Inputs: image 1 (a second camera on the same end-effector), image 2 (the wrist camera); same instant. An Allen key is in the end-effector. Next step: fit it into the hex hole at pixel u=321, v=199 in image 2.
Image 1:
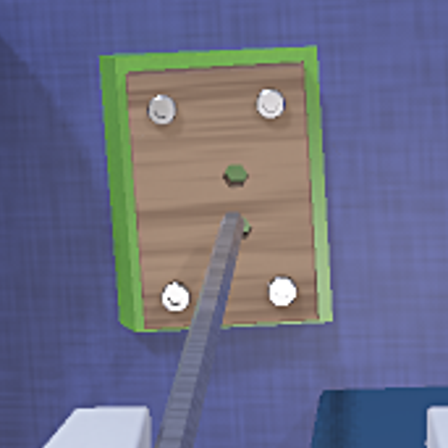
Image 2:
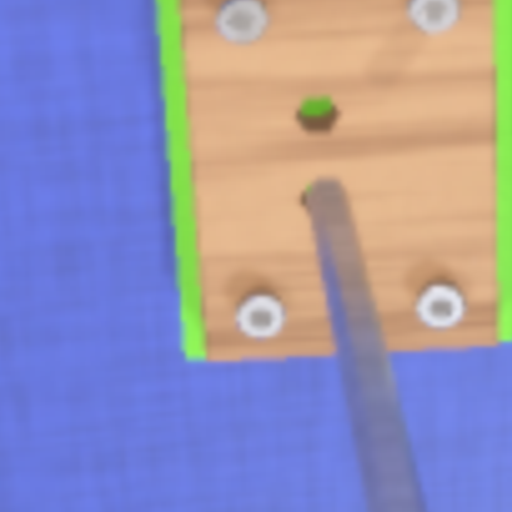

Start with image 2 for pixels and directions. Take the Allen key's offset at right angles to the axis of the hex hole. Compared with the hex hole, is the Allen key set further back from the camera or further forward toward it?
Further forward

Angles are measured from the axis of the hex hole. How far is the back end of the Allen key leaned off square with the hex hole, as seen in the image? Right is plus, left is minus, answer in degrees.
2.4°

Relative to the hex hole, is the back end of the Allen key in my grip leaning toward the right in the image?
Yes

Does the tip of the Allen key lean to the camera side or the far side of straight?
It leans to the far side, by 2.5°.

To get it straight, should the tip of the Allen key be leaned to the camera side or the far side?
Lean it 2.5° to the camera side.

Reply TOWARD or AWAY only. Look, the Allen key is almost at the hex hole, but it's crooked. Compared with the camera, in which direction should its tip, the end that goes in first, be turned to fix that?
TOWARD
